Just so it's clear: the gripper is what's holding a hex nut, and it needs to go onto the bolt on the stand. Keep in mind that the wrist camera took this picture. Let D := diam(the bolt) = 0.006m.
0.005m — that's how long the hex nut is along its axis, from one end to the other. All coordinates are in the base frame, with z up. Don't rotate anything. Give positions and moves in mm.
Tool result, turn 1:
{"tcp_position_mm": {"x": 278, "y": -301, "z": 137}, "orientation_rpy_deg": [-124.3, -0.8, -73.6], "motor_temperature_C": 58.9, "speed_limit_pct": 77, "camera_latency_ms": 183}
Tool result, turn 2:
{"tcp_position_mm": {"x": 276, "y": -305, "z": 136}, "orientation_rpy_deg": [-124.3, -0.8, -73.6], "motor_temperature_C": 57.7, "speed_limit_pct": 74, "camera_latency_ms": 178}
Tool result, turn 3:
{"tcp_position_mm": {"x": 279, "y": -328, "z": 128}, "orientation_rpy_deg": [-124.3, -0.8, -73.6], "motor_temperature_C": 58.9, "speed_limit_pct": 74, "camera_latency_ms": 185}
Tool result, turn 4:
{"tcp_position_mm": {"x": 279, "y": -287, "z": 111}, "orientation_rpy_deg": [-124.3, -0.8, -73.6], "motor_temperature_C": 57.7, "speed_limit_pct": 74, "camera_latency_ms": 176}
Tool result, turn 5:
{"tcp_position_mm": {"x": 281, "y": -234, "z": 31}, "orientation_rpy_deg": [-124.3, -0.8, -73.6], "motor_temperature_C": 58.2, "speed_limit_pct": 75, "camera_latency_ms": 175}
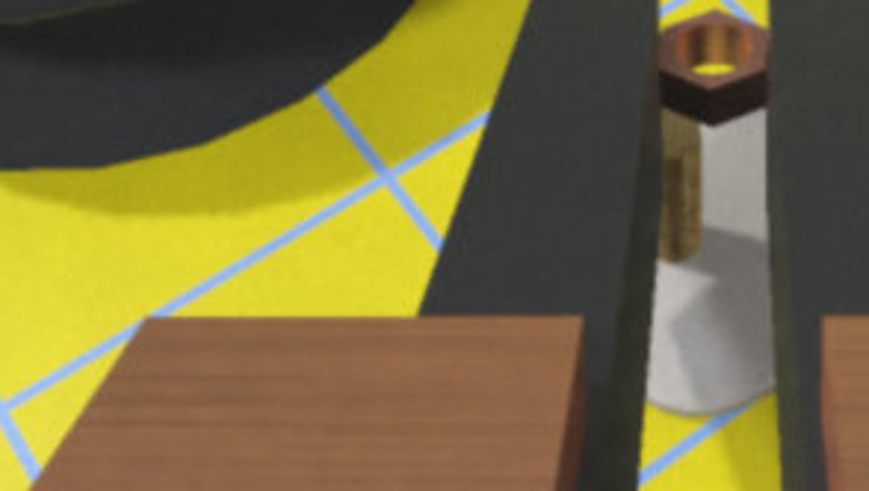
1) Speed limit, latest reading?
75%

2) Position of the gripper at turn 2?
{"x": 276, "y": -305, "z": 136}

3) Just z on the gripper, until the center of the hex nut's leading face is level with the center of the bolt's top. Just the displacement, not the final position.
{"x": 0, "y": 0, "z": -9}
